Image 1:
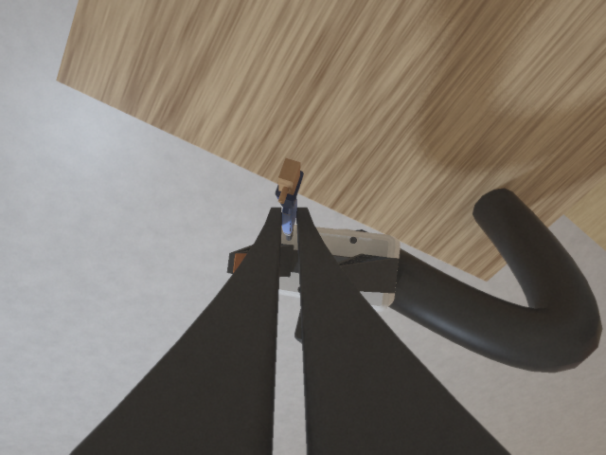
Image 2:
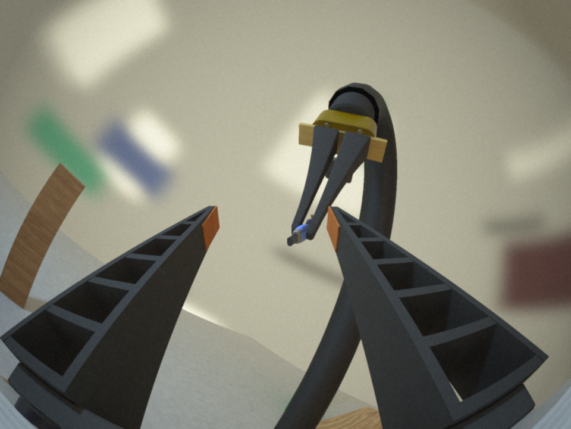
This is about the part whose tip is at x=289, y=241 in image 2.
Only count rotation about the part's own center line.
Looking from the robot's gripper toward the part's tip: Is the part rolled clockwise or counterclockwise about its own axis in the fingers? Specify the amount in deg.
clockwise, 18°
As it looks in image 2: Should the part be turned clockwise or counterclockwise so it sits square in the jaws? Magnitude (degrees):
clockwise, 18°
